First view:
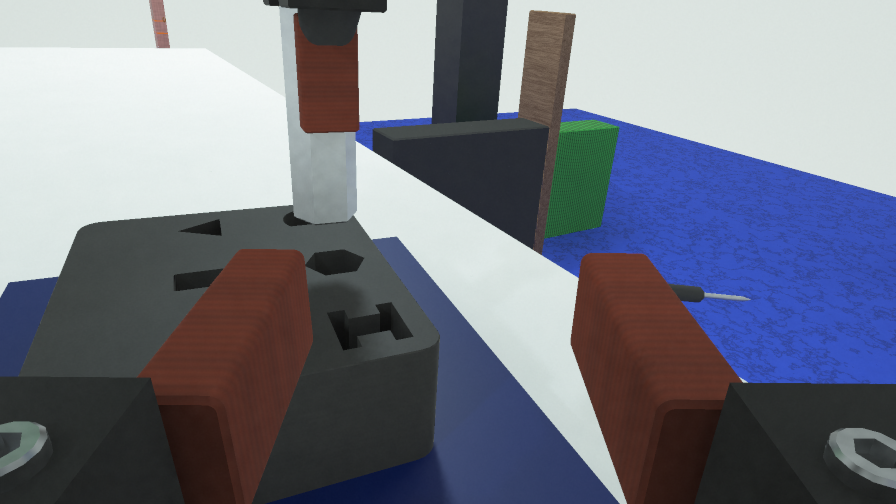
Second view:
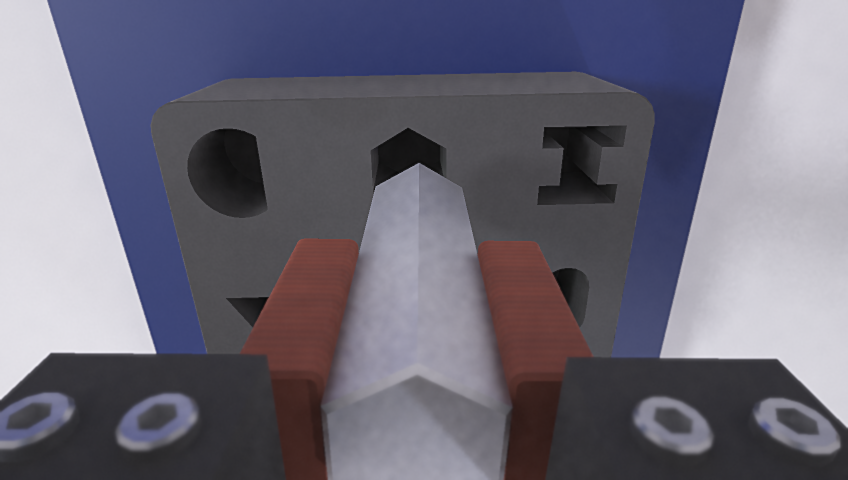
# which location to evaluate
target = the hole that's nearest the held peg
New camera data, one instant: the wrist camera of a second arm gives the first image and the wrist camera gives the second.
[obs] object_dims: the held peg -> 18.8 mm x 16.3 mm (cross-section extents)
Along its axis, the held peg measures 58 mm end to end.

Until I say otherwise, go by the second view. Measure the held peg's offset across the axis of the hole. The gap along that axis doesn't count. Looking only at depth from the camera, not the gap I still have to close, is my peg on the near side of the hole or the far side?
It's on the far side.
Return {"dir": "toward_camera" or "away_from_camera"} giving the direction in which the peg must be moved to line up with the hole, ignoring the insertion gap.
{"dir": "toward_camera"}
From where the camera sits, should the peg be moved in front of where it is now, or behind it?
in front
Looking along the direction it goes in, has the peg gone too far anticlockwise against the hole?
No
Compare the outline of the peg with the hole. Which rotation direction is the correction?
Counterclockwise
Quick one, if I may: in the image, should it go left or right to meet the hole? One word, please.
left
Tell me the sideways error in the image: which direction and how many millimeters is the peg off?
Right, 2 mm
